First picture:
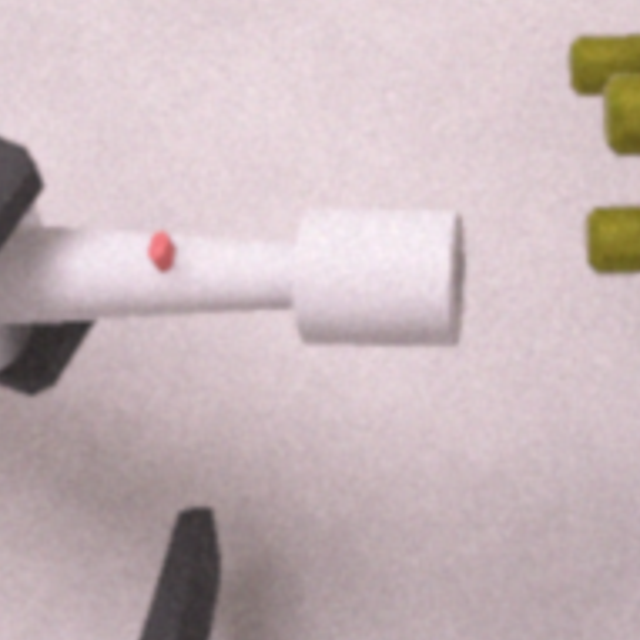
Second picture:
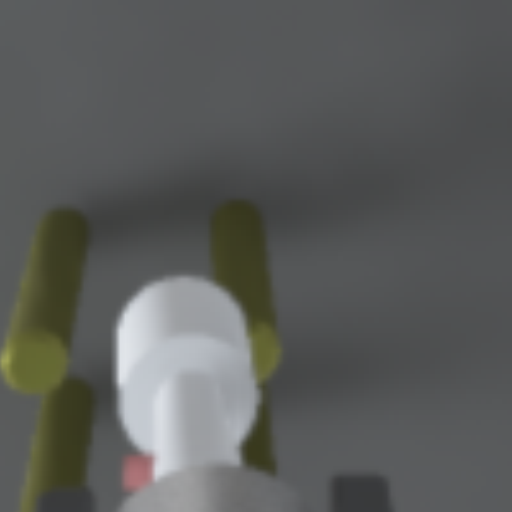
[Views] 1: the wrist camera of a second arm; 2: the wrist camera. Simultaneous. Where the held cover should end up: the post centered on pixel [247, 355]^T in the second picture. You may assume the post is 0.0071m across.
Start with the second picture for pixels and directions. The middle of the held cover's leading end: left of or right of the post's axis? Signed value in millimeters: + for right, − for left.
-6.7
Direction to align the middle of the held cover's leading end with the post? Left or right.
right
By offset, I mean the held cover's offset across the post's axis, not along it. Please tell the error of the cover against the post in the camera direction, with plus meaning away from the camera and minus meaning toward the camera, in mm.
-7.0 mm
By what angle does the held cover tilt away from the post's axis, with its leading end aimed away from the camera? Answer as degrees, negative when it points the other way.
-4
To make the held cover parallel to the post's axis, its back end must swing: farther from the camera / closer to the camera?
closer
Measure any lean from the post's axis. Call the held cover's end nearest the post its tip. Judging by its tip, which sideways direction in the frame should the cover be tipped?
Right
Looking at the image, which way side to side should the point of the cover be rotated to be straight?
Right
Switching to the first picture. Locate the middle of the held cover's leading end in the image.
[458, 277]
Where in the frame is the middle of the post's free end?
[587, 241]
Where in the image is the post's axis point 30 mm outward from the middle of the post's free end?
[292, 251]
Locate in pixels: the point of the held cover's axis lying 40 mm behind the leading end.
[39, 273]
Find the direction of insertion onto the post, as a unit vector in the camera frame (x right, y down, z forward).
[1.00, -0.03, 0.03]
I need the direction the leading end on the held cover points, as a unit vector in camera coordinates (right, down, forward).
[1.00, 0.00, -0.06]
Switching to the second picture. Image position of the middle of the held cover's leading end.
[181, 336]
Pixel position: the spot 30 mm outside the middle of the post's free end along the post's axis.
[257, 473]
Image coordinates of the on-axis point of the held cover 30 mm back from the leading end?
[199, 487]
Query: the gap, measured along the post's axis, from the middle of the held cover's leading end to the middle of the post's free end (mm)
13.1 mm
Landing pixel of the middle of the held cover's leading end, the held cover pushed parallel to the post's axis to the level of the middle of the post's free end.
[181, 293]
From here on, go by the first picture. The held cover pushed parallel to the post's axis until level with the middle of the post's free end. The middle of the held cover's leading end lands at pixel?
[599, 272]
